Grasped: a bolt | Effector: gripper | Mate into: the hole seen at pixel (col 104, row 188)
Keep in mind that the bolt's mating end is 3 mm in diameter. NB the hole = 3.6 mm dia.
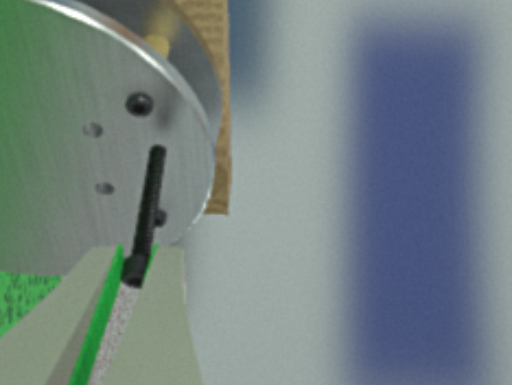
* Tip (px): [158, 149]
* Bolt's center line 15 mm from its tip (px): [145, 226]
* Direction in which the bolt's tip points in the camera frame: [-0.01, -0.68, 0.74]
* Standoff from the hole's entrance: 2.8 mm
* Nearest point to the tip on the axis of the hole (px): [101, 200]
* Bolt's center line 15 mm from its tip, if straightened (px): [142, 223]
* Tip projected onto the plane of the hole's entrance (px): [161, 137]

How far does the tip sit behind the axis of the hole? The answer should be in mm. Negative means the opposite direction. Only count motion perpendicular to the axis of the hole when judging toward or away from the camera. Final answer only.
-16.9

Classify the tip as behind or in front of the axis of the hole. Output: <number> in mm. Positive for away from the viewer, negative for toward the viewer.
-16.9

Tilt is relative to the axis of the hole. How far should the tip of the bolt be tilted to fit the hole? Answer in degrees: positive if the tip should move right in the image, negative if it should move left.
+2.3°

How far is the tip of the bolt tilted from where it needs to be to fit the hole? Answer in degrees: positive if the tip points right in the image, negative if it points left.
-2.3°

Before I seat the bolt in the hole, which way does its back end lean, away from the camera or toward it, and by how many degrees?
Away from the camera, by 2.8 degrees.

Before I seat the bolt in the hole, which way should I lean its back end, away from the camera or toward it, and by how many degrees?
Toward the camera, by 2.8 degrees.
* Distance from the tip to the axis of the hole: 18.5 mm
